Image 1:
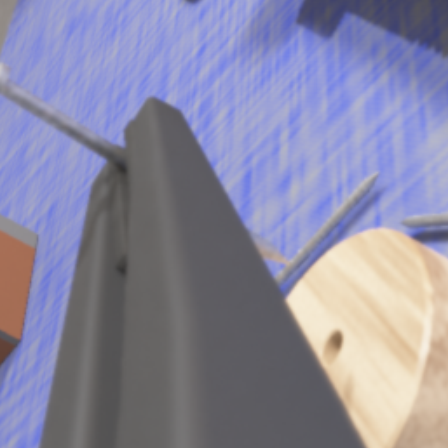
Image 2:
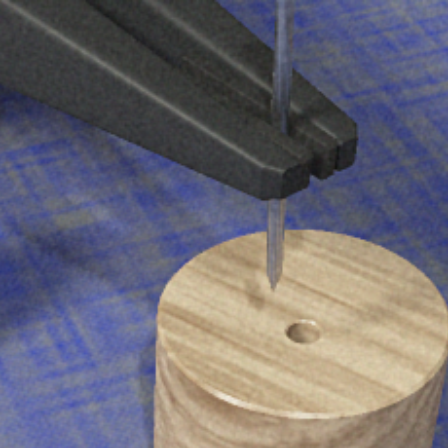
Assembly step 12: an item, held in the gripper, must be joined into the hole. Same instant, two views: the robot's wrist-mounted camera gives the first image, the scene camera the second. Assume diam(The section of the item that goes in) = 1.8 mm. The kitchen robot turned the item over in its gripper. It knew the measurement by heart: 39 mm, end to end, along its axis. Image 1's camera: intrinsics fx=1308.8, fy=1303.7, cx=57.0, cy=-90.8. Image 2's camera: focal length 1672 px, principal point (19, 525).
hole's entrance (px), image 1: (330, 347)
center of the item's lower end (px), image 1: (289, 264)
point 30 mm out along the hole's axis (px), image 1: (100, 224)
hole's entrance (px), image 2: (303, 331)
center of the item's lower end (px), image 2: (273, 290)
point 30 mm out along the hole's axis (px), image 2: (327, 112)
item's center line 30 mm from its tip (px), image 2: (283, 59)
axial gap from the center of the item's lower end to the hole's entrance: 9.7 mm
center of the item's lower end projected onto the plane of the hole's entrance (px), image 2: (267, 355)
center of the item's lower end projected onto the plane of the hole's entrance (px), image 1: (362, 303)
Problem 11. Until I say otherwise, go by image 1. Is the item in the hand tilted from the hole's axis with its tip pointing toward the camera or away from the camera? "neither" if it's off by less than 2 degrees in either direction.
neither
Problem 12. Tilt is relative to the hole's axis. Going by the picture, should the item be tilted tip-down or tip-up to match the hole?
tip-up
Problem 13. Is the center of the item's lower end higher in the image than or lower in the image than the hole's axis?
higher
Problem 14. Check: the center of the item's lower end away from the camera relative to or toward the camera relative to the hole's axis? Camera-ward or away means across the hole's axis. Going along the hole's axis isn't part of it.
toward
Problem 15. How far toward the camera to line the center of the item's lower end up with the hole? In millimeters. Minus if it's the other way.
-2.2
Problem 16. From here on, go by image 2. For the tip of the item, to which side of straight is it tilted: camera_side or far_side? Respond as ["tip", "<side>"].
["tip", "far_side"]
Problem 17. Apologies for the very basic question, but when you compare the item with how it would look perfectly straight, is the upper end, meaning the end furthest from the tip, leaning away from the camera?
No
